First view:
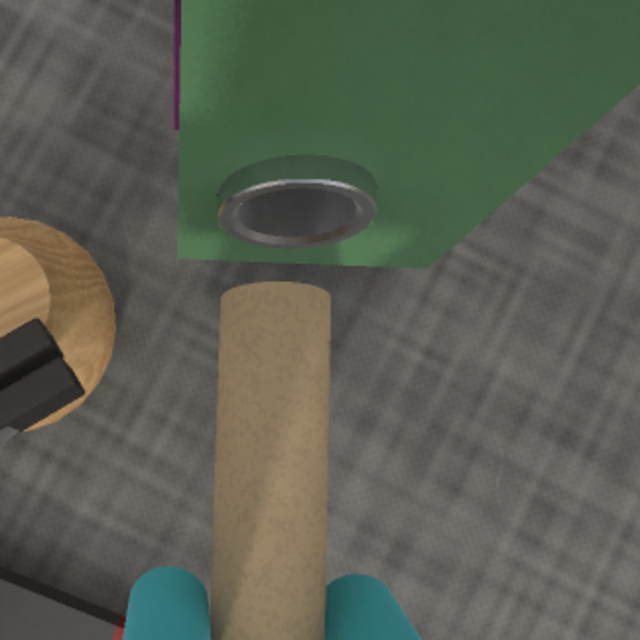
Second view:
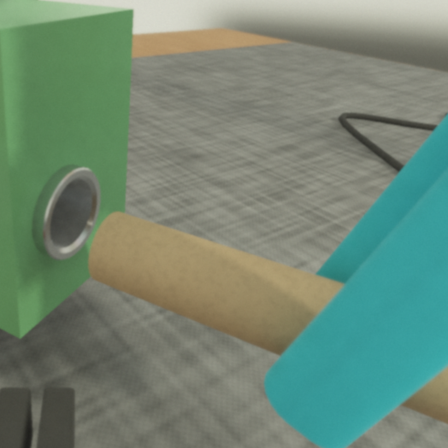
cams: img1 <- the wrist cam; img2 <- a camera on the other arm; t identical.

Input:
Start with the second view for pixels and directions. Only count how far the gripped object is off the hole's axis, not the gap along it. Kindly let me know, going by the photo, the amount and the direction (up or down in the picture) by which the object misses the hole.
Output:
Down, 4.8 mm
